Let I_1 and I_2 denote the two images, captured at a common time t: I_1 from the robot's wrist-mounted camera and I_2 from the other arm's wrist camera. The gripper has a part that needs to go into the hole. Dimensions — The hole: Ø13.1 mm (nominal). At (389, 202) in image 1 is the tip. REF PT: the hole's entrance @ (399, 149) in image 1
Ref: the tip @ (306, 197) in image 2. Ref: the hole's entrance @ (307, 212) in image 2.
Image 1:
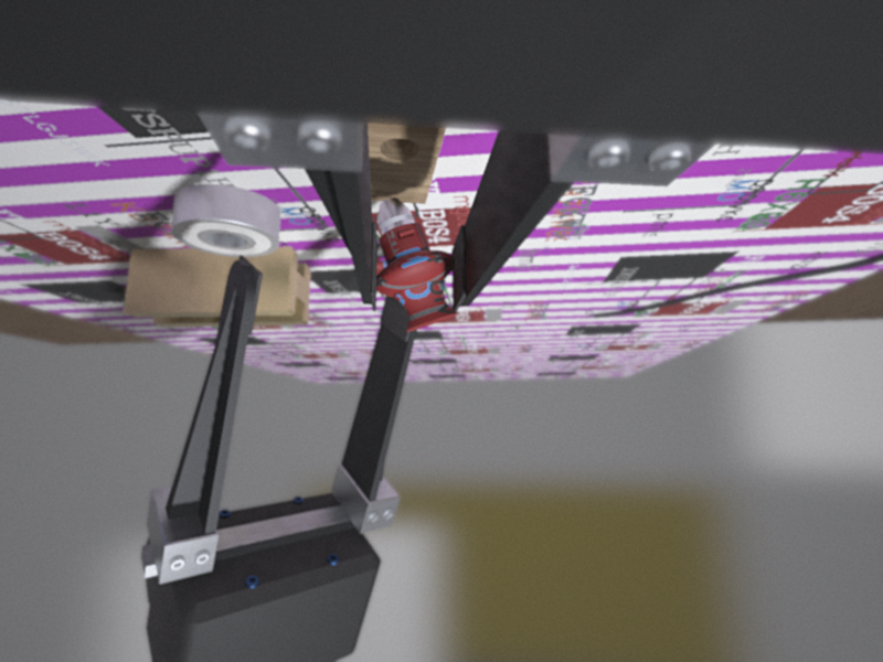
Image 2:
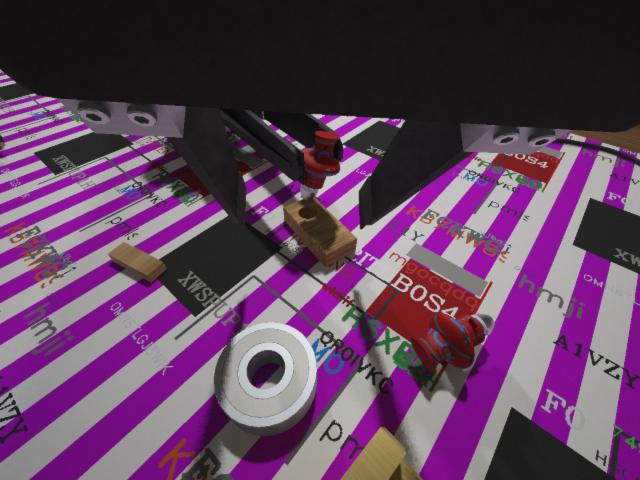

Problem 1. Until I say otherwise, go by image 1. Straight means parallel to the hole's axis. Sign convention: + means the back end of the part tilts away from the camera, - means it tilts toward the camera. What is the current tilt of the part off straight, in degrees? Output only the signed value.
+3.1
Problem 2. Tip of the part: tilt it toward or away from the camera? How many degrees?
Away, 3.1°
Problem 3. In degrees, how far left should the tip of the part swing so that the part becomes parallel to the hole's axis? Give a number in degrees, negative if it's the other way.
-19.8
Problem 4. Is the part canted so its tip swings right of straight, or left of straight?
Left
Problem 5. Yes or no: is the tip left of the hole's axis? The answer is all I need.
yes
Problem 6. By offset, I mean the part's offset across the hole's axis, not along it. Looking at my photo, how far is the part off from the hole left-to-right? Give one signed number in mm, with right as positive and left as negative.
-3 mm
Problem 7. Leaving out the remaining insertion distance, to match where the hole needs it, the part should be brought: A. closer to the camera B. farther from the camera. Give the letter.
A
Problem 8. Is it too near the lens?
No
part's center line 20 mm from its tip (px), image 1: (409, 258)
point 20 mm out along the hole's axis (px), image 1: (399, 205)
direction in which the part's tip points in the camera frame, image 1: [-0.34, -0.93, 0.11]
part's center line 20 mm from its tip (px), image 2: (315, 170)
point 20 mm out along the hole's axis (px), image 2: (307, 189)
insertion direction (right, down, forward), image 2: [-0.02, 0.68, 0.73]
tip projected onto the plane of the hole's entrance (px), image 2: (306, 217)
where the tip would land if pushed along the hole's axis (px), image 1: (389, 155)
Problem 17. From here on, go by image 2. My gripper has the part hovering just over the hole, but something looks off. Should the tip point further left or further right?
Further right.
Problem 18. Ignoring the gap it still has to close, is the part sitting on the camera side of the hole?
Yes
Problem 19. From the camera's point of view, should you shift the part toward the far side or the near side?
The far side
